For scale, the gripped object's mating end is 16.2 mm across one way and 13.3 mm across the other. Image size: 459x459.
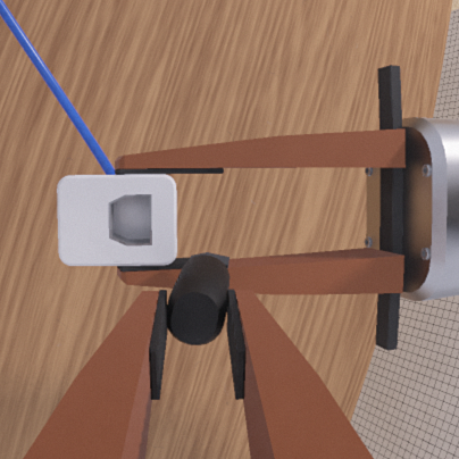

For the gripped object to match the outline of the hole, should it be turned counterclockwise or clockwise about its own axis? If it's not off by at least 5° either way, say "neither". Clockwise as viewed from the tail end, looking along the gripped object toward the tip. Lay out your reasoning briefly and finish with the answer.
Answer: Across its tip, its midline runs from (187, 270) to (224, 278)
Matched to the hole, that would run from (187, 274) to (225, 274)
So it's rolled about 12° clockwise
So: Counterclockwise
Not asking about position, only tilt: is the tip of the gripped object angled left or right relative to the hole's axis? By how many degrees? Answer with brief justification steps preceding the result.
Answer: Tip at (206, 274)
50 mm back along its center line: (194, 317)
If it were straight, that would be at (223, 308)
The difference has a component of 29.0 px left
At about 3.74 px/mm, that's 29.0 / 3.74 = 7.8 mm
Its tail end leans asin(7.8 / 50) = 9° that way, so its tip points right
So: 9° right
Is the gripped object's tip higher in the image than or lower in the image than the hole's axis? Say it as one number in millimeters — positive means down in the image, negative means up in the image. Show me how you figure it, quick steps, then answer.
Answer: Tip at (206, 274), hole at (130, 220)
Gap along the axis ≈ 1.5 mm
Pushed straight in, it lands at (205, 273)
Its miss has a component of 54.2 px down in the image
Scale that way ≈ 2.8 px/mm
Offset = 54.2 / 2.8 = 19.4 mm
So: 19.4
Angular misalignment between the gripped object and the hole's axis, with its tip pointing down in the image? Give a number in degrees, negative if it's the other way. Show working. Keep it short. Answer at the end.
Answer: Tip at (206, 274)
50 mm back along its center line: (194, 317)
If it were straight, that would be at (223, 308)
The difference has a component of 9.0 px down in the image
At about 3.61 px/mm, that's 9.0 / 3.61 = 2.5 mm
Its tail end leans asin(2.5 / 50) = 3° that way, so its tip points up in the image
So: -3
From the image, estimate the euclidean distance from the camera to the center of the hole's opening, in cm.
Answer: 19.5 cm
